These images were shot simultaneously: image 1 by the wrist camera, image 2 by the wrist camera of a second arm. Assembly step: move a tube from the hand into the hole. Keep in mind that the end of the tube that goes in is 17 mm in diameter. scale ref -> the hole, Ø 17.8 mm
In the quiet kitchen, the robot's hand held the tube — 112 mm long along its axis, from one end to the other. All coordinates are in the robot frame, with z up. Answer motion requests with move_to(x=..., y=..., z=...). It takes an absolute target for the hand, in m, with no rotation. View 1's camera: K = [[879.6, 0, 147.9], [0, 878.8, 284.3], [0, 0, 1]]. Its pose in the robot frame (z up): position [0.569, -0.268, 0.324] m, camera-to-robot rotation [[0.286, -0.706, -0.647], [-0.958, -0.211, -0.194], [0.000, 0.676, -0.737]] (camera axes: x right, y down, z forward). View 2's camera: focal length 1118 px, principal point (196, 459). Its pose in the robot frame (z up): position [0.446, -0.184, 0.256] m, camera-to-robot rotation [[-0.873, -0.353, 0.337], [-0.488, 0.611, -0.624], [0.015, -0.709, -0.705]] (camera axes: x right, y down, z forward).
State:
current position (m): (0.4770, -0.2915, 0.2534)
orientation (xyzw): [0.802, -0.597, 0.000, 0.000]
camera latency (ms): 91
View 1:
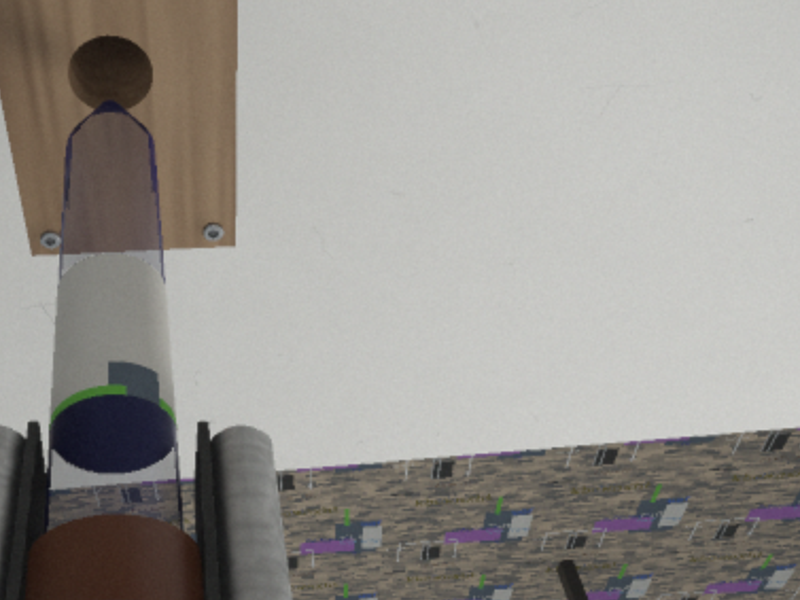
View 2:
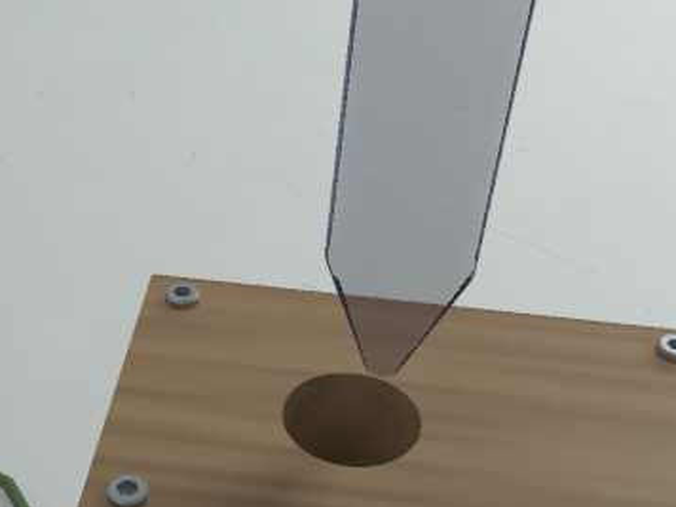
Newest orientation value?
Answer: [0.802, -0.597, 0.000, 0.000]
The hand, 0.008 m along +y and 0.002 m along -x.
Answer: move_to(x=0.4750, y=-0.2835, z=0.2534)
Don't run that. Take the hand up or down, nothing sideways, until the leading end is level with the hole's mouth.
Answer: move_to(x=0.4770, y=-0.2915, z=0.2443)
